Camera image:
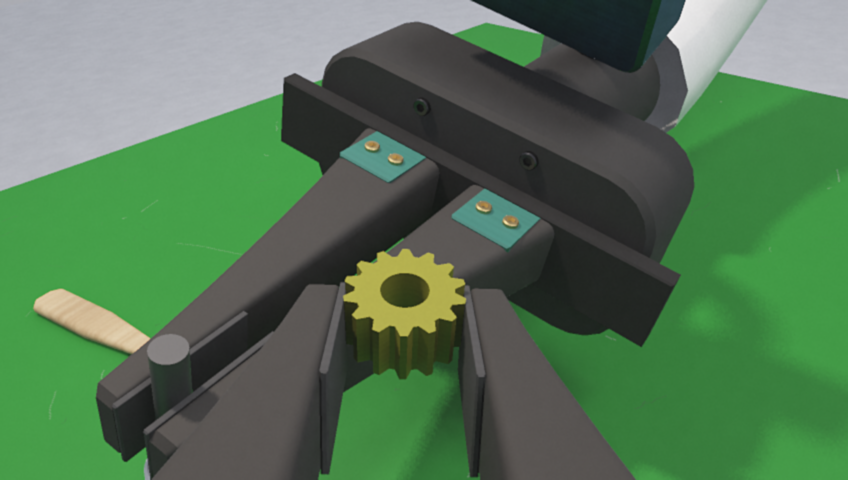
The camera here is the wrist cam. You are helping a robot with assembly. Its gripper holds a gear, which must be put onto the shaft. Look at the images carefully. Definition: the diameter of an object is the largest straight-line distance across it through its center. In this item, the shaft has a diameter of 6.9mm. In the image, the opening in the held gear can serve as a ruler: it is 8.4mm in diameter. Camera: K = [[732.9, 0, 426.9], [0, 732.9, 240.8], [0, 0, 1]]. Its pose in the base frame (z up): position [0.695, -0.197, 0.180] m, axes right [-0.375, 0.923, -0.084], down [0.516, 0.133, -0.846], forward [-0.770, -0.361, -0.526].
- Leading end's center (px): [403, 333]
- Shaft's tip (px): [168, 349]
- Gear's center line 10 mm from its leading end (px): [404, 293]
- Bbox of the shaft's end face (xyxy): [147, 334, 189, 364]
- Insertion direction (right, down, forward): [-0.16, 0.75, 0.64]
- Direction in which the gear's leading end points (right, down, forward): [-0.04, 0.76, 0.65]
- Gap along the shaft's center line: 4.9 mm
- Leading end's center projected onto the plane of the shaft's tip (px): [400, 351]
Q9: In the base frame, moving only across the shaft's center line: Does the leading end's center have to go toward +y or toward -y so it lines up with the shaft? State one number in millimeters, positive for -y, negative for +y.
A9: +33.8
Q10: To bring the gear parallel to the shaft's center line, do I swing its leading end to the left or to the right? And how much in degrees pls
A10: Left, 7°
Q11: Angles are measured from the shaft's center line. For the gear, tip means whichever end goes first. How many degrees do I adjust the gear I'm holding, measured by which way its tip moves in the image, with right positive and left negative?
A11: -7°
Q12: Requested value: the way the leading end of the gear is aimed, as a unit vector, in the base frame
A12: [-0.10, -0.17, -0.98]
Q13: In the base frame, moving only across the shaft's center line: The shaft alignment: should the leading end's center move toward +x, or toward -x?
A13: +x
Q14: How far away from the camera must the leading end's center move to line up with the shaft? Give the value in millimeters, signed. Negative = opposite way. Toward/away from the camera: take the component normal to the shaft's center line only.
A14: -1.3
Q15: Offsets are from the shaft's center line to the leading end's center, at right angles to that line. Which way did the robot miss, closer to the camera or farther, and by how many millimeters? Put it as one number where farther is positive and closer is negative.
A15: +1.3 mm
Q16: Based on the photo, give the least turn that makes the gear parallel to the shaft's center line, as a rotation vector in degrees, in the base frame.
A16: [-6, -3, 1]
